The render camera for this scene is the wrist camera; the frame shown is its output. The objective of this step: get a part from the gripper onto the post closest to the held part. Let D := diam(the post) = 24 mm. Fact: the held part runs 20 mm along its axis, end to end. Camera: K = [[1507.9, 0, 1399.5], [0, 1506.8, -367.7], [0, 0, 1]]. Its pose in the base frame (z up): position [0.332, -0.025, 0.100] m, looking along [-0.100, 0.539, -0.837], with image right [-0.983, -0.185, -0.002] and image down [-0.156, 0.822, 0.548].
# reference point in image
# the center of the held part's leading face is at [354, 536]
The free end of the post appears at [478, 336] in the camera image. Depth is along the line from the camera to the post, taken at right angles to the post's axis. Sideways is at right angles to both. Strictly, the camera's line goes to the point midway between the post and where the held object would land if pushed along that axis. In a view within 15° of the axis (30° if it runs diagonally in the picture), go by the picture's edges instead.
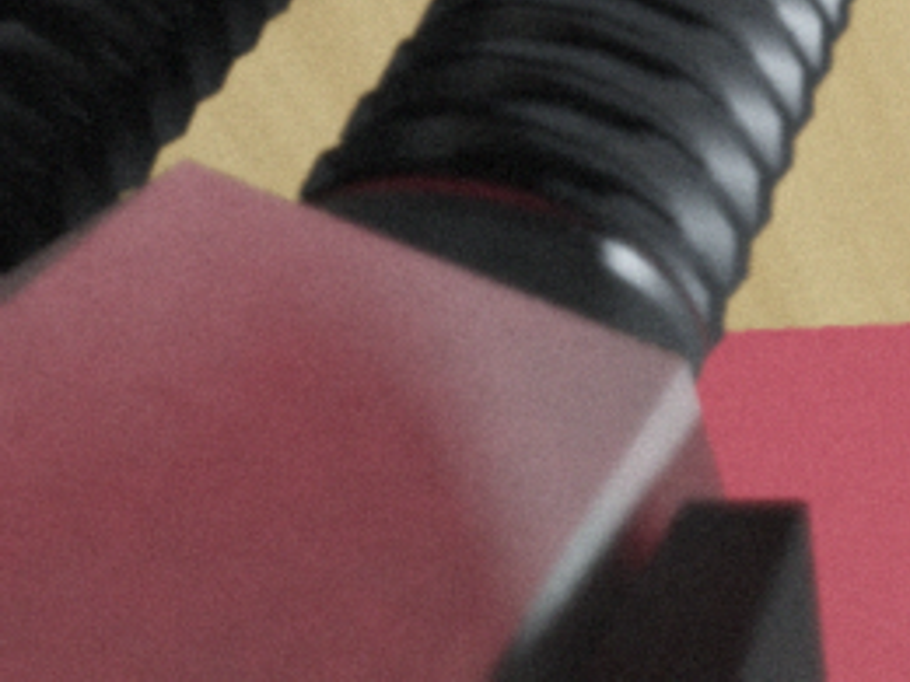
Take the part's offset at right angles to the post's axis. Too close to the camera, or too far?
Too close.

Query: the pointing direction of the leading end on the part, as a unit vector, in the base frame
[-0.10, 0.20, -0.97]

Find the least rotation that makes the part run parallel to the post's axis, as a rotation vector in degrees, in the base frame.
[-11, -6, 0]

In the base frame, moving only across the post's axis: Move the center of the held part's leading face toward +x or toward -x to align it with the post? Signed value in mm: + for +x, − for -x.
-0.1

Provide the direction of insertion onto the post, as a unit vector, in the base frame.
[0.00, 0.00, -1.00]

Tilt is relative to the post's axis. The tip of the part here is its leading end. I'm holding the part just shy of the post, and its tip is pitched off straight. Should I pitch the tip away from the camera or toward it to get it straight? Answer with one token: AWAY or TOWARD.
TOWARD

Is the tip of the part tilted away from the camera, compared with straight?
Yes

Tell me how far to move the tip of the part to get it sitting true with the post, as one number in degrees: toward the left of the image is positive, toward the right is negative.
10°

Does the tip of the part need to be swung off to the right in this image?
No.

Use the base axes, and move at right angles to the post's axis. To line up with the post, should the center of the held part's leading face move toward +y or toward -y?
+y

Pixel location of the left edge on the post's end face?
[263, 268]

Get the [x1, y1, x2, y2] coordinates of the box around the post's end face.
[259, 209, 687, 445]

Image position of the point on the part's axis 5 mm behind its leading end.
[273, 640]

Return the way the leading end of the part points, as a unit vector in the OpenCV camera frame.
[0.07, -0.35, 0.93]

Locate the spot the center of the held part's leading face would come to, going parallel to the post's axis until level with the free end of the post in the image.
[472, 323]

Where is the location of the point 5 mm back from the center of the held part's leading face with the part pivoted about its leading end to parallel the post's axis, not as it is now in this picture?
[289, 654]

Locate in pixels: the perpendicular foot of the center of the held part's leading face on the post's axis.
[361, 549]

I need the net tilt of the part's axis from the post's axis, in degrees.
13
